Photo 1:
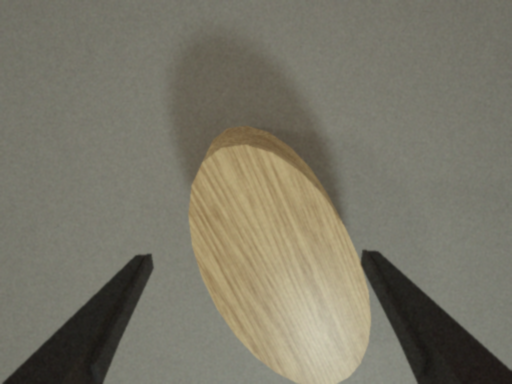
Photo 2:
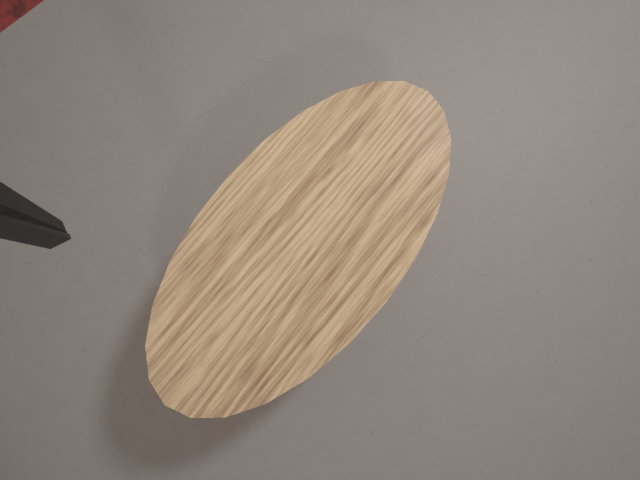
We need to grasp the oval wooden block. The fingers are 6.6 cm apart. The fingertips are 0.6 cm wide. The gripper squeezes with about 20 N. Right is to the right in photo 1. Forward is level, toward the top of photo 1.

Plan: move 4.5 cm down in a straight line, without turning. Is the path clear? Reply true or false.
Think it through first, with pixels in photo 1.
Path of the gripper's tip: (257, 258) to (256, 201)
Height above the table: 10.4 cm to 5.9 cm
Nothing is in the way.
Answer: true
